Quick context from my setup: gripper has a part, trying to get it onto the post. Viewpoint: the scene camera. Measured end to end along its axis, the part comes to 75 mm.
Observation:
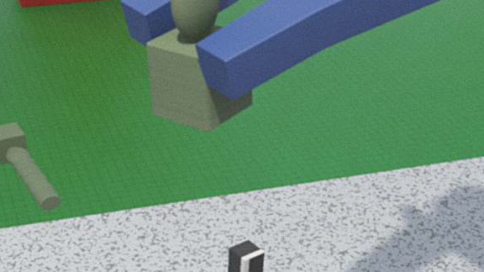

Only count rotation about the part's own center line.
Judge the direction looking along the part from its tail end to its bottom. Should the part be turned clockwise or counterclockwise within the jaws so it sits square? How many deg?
clockwise, 14 deg
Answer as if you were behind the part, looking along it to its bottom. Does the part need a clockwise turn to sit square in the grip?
yes
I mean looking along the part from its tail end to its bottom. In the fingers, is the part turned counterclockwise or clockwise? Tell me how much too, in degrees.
counterclockwise, 14 deg
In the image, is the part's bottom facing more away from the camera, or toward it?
away
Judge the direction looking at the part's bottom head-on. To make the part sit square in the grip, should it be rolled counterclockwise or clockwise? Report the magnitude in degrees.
counterclockwise, 14 deg
